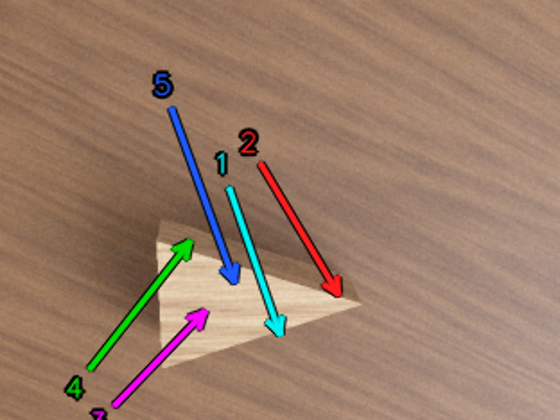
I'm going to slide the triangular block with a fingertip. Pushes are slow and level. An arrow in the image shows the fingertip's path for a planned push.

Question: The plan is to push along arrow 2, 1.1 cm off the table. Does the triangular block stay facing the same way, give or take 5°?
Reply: No.
